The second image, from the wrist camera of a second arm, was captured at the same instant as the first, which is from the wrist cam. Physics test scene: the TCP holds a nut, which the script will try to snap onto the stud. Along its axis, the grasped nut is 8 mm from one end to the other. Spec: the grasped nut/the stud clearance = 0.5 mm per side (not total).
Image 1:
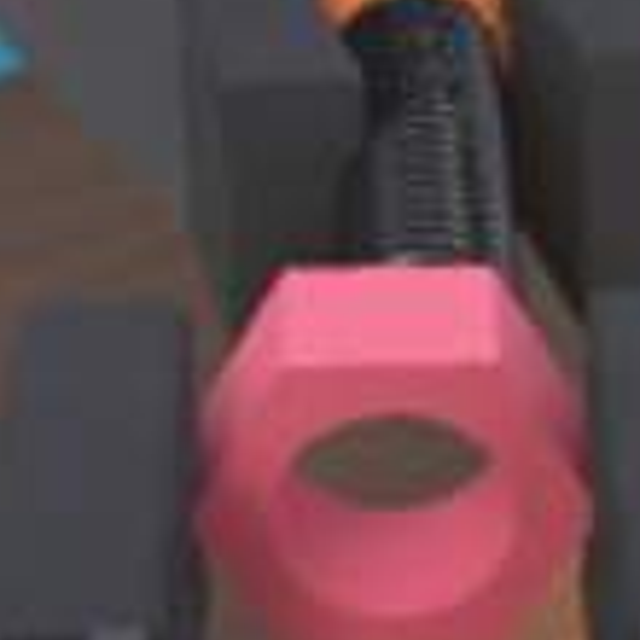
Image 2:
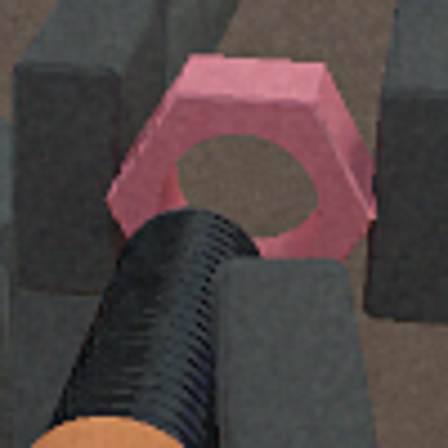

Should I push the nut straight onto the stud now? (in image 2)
Not yet. Shift the nut 1.6 mm left and 1.7 mm farther from the camera. Then push it straight on.
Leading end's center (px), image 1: (390, 414)
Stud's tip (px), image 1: (429, 340)
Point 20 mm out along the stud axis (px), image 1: (439, 577)
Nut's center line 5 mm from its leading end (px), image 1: (392, 474)
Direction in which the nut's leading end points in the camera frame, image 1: [-0.01, -0.58, 0.82]
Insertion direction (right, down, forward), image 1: [-0.01, -0.58, 0.82]
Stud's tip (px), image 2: (192, 274)
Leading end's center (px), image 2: (238, 210)
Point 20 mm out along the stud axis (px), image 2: (228, 170)
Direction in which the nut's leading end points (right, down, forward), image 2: [-0.18, 0.46, -0.87]
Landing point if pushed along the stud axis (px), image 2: (223, 258)
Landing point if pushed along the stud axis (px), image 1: (388, 319)
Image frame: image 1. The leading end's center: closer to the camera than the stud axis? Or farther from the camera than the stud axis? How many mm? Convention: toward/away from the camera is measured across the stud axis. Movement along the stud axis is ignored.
1.3 mm closer
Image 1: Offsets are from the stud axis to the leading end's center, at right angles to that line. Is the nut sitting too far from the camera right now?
No
